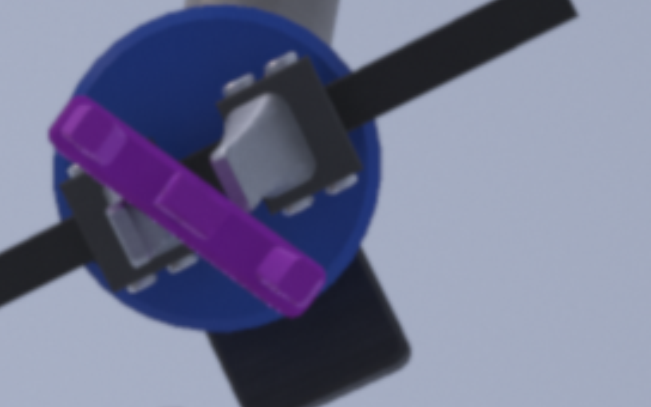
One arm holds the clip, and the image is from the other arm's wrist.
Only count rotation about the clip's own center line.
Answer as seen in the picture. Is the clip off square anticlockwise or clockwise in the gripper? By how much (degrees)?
Anticlockwise, 27°
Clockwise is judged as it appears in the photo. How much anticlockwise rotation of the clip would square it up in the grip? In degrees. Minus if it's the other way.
-27
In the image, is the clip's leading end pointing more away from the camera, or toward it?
Toward
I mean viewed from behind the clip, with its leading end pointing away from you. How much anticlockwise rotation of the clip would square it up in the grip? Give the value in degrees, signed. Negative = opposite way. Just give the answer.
27
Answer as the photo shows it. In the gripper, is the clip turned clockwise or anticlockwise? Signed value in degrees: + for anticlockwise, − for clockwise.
27
